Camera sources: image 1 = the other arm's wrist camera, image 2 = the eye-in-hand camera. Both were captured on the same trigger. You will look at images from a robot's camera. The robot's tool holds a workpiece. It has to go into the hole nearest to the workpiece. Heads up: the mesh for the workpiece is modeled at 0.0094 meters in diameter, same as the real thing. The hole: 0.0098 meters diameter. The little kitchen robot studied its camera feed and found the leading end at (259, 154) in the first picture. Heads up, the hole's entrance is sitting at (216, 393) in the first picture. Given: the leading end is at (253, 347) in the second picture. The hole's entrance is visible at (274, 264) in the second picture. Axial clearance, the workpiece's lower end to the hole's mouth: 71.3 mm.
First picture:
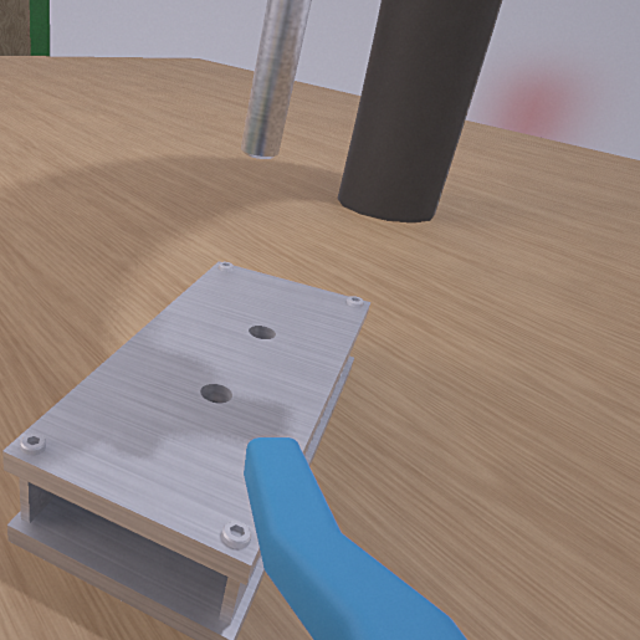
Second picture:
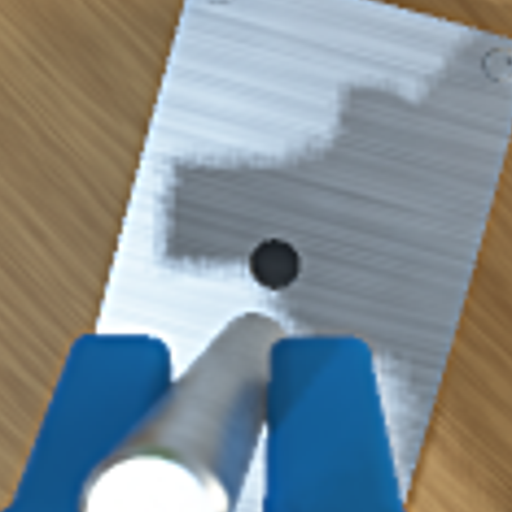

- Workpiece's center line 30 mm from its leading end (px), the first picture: (285, 18)
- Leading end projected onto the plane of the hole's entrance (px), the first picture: (220, 388)
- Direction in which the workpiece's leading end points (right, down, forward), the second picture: [0.02, 0.06, 1.00]
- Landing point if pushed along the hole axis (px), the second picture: (270, 278)
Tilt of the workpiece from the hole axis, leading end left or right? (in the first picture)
Left
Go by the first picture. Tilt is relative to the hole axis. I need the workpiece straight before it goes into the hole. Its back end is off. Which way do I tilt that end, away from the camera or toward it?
Away from the camera.
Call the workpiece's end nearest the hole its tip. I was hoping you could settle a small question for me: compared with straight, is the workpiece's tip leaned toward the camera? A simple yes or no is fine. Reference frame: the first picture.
No
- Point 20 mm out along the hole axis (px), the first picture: (225, 336)
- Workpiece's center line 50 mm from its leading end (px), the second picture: (210, 420)
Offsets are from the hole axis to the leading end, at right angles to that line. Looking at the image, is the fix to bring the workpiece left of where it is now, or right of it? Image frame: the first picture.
The fix is to bring it left.
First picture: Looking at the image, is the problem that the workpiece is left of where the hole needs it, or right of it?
It's right of it.
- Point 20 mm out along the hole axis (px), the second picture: (271, 277)
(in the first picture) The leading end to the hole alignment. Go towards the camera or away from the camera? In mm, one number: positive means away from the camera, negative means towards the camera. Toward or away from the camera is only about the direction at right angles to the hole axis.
-2.7
